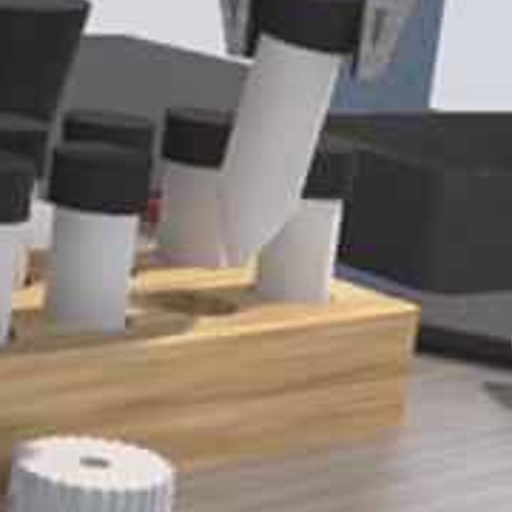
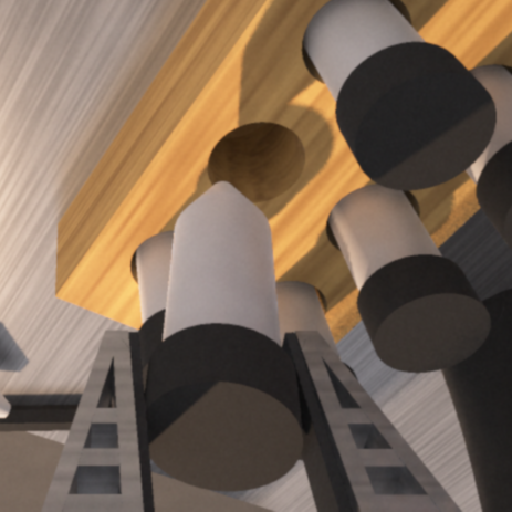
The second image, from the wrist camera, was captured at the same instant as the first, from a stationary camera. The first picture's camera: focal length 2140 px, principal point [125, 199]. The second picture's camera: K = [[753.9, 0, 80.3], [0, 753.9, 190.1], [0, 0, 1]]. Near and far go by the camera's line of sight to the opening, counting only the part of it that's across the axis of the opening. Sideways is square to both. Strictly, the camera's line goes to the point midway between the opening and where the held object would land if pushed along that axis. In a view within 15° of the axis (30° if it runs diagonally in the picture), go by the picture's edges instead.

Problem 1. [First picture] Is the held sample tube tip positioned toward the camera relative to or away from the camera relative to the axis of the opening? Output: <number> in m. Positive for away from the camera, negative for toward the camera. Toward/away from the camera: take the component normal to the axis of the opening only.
-0.0030

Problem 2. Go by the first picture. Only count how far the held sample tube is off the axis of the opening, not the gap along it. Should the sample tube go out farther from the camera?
Yes

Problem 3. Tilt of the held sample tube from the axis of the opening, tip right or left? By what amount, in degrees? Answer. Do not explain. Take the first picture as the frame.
Left, 8.4°

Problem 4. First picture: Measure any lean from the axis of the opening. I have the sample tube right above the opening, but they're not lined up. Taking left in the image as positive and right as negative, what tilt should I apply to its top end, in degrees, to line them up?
8.4°

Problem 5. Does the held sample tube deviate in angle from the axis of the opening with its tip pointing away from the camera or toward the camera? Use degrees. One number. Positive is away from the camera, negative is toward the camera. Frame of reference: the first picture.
5.6

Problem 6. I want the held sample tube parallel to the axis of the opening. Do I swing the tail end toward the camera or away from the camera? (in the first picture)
Away
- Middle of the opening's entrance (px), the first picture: [191, 303]
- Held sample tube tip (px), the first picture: [236, 264]
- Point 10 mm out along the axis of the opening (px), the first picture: [196, 264]
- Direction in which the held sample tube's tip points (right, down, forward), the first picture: [-0.26, 0.92, 0.29]
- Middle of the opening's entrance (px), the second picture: [256, 164]
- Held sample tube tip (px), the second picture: [222, 190]
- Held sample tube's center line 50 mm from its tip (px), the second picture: [221, 343]
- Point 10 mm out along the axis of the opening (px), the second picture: [264, 187]
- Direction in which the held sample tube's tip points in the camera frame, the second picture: [0.16, -0.52, 0.84]
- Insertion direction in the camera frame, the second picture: [0.00, -0.58, 0.82]
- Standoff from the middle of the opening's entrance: 0.0120 m
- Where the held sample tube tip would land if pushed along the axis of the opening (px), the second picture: [214, 161]
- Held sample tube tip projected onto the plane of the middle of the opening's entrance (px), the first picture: [229, 311]

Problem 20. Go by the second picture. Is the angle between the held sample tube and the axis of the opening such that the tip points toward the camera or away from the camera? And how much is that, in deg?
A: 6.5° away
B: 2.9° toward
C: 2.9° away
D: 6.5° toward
A

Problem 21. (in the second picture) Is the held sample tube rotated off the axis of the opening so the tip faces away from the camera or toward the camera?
Away
